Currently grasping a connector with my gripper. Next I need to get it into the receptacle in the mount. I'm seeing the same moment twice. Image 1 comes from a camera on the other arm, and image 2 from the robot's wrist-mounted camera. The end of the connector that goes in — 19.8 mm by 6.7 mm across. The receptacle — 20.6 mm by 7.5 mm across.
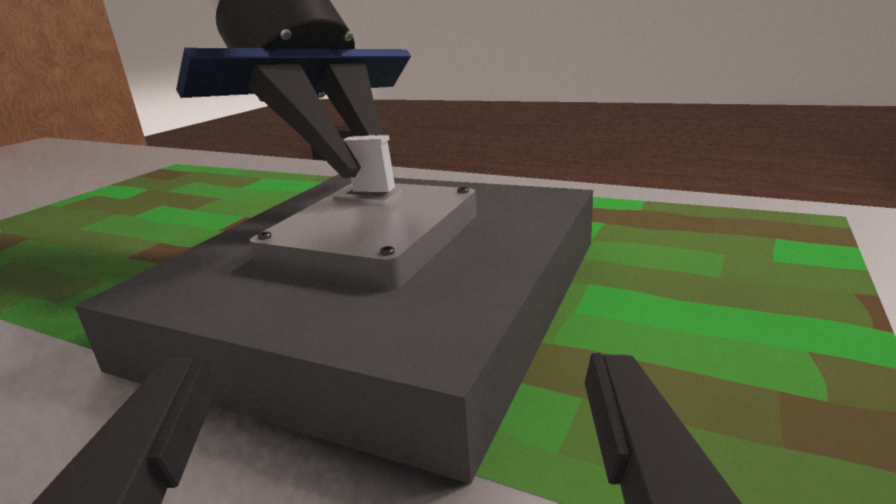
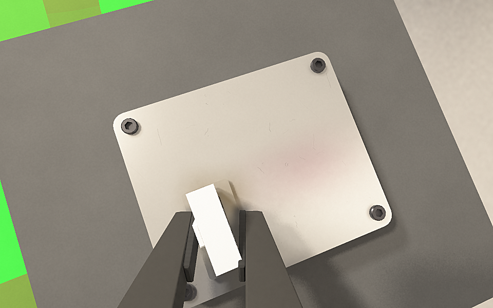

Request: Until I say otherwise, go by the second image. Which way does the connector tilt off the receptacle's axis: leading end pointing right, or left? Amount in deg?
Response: 0.7 deg left

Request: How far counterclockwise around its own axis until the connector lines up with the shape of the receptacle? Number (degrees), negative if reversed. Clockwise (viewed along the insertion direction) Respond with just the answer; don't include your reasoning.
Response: -1.1

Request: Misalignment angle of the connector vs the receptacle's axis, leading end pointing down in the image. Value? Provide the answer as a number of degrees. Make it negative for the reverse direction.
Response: -3.1

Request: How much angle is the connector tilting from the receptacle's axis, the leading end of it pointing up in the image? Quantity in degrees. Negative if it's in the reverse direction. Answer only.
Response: 3.1

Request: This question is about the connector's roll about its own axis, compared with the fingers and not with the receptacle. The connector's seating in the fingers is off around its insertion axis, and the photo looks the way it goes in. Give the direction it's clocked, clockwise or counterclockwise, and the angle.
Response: counterclockwise, 20.5°

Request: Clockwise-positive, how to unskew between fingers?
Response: +20.5°

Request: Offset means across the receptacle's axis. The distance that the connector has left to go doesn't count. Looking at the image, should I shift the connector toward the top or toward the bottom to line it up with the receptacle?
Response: Shift it toward the bottom of the image.

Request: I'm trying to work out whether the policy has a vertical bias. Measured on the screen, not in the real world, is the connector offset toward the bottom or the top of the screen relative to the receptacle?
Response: Top

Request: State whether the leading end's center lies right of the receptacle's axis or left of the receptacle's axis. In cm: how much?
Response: 0.15 cm left

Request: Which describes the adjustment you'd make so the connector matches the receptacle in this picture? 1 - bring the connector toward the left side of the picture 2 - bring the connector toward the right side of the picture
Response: 2
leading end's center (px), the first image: (374, 189)
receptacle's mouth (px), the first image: (366, 192)
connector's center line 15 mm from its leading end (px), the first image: (368, 158)
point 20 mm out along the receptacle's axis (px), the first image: (361, 151)
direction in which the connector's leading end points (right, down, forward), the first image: [0.12, 0.92, 0.38]
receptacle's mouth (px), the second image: (218, 228)
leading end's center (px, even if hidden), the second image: (214, 216)
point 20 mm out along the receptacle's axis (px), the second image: (219, 236)
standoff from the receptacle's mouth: 0.17 cm
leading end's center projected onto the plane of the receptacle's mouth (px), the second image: (214, 215)
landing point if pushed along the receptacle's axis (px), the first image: (374, 193)

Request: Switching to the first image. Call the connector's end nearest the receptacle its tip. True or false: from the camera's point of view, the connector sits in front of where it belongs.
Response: True

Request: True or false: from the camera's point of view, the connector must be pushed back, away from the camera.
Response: True

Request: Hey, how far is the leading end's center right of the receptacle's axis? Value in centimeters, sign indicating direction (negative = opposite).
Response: 0.36

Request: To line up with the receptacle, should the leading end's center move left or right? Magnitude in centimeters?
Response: 0.36 cm left
